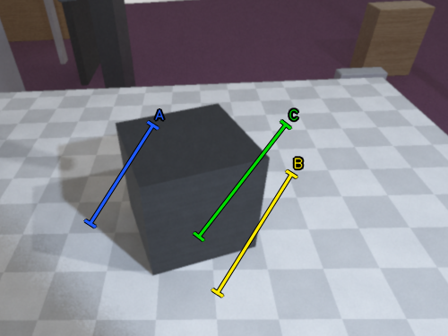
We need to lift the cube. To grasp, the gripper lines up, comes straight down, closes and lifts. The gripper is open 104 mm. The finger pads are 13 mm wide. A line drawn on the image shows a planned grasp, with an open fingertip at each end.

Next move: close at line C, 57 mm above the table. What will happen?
It slips out as the fingers close.
